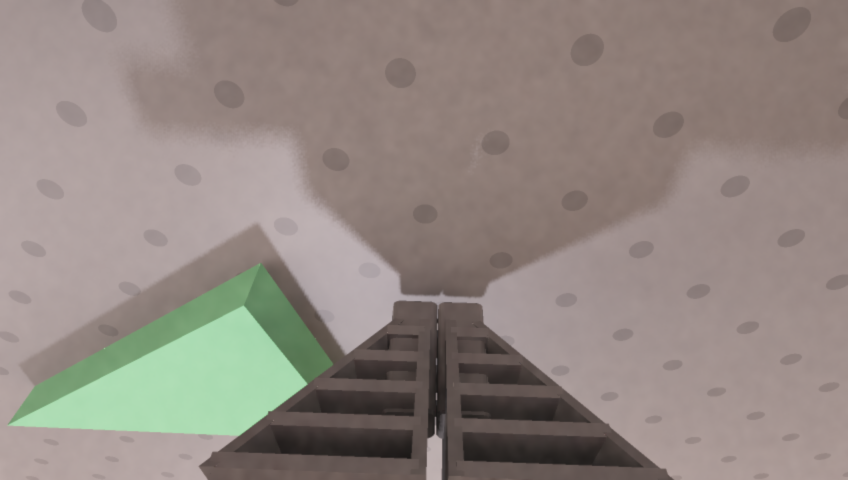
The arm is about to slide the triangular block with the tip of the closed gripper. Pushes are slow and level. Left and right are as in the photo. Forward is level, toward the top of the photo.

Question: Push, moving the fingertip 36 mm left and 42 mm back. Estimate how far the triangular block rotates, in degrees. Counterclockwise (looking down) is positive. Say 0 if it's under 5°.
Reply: -26

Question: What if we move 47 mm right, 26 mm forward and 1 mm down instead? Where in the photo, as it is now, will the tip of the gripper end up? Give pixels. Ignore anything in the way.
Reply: (677, 236)

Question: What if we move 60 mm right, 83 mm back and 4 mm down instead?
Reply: (604, 462)
